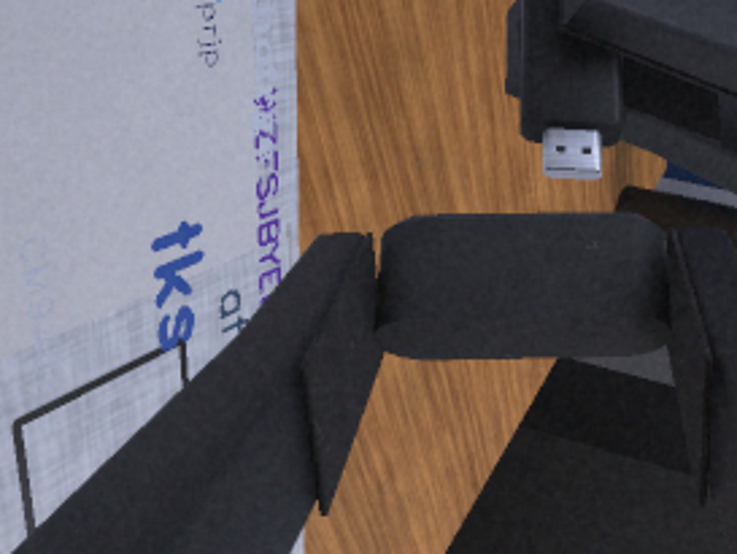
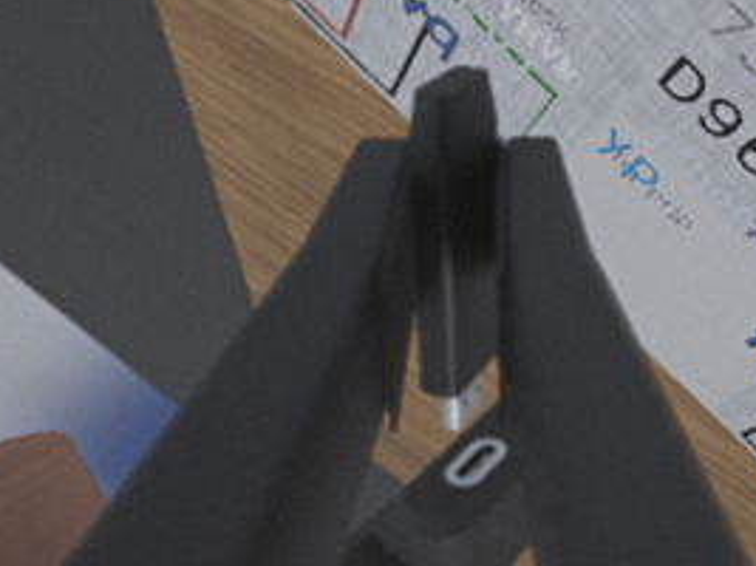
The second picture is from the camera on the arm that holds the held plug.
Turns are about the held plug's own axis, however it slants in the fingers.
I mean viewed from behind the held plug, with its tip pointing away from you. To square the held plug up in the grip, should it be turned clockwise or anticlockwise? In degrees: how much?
Anticlockwise, 24 degrees
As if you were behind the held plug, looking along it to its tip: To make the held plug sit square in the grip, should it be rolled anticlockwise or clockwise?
Anticlockwise
